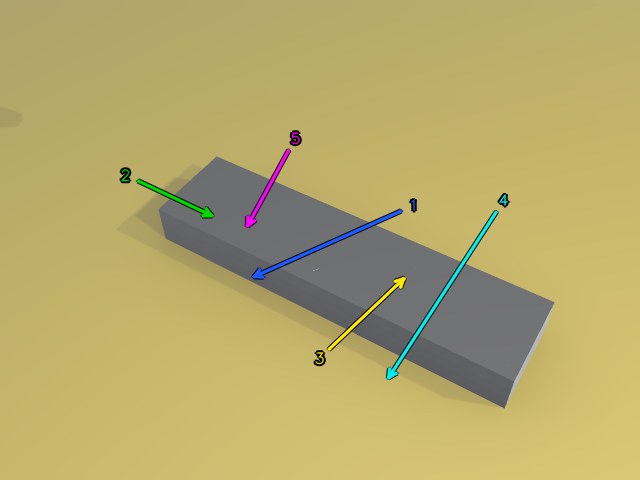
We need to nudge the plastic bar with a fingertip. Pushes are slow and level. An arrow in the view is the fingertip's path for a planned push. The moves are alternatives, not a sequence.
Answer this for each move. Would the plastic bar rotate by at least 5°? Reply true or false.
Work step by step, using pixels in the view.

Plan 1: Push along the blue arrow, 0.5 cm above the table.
Center of mass: [343, 267]
Path: [400, 211] to [254, 276]
Looking along the push, its line passes 2.1 cm right of the center of mass.
Pushing on the right turns it counterclockwise.
Answer: true

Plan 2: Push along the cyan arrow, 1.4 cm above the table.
Center of mass: [343, 267]
Path: [496, 212] to [388, 377]
Looking along the push, its line passes 4.6 cm left of the center of mass.
Pushing on the left turns it clockwise.
Answer: true
